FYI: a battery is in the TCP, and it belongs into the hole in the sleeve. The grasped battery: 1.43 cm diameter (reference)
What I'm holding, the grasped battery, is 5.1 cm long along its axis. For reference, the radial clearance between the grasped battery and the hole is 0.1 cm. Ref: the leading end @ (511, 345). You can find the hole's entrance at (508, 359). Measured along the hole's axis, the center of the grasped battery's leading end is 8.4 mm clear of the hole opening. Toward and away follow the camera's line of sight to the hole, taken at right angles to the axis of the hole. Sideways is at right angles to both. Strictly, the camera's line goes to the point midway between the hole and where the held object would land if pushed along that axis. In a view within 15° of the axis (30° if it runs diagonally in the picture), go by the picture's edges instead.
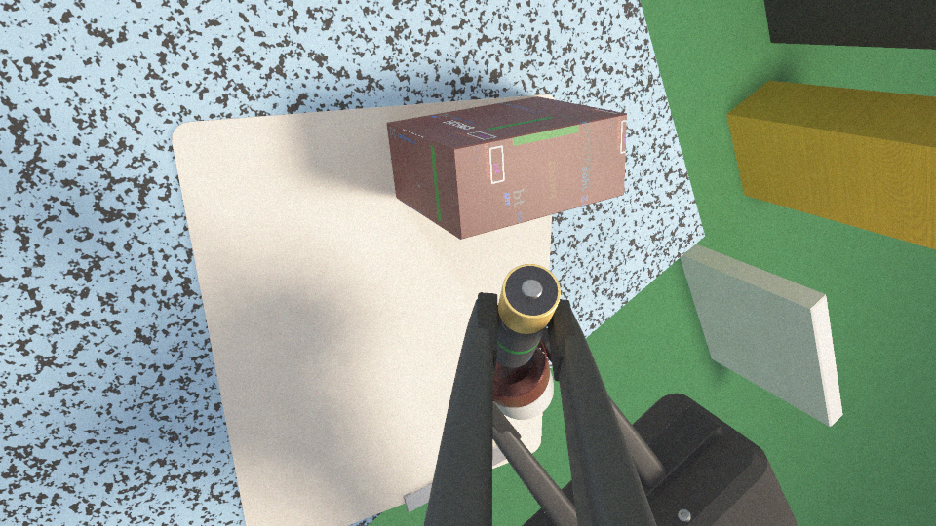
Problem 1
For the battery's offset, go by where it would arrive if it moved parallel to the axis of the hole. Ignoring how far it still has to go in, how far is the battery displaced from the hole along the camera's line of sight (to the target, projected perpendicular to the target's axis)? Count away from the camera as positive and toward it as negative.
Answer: +1.1 mm
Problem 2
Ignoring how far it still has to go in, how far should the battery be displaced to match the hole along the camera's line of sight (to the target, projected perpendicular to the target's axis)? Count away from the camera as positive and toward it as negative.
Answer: -1.1 mm
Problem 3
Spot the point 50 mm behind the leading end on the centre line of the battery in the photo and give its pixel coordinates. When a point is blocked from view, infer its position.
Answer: (531, 290)
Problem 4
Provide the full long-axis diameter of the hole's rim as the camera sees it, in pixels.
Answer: 50 px
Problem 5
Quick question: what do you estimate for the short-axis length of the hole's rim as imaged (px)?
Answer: 48 px
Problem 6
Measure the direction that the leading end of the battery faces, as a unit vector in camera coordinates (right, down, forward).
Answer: [-0.03, 0.40, 0.92]
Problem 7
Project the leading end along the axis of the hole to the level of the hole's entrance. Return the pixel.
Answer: (514, 353)
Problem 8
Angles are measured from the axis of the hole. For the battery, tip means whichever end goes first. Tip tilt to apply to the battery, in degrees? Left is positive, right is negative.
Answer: -11°
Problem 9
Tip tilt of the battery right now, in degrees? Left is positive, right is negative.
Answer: +11°
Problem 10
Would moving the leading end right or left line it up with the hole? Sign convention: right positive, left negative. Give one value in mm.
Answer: -2.8
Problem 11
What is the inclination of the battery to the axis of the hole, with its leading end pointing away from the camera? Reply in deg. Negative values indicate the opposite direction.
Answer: 6
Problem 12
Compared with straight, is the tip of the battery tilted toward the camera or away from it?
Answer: The tip is tilted 6° away from the camera.
